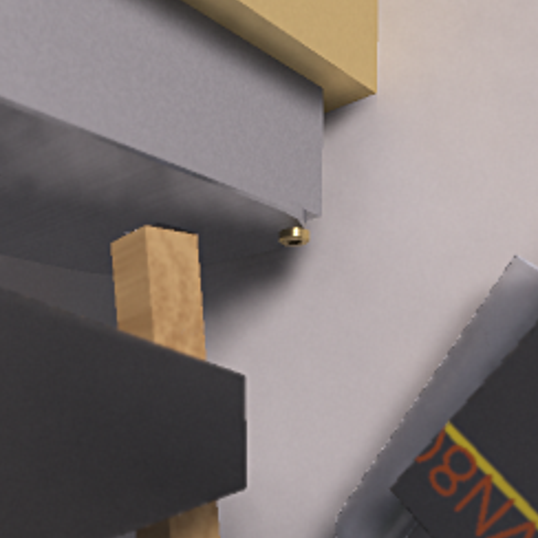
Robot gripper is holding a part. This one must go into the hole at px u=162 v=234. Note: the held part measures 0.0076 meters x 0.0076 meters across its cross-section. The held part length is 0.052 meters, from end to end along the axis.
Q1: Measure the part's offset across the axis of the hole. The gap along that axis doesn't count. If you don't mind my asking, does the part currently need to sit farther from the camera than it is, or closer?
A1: farther

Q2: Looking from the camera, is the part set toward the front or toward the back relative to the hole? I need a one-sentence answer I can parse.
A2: It is set toward the front.

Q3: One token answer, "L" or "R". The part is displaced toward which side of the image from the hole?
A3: L

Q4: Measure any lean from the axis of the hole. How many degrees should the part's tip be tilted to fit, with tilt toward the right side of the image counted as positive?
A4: 4°

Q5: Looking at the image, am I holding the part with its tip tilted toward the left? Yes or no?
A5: Yes

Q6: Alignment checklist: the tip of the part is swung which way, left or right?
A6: left
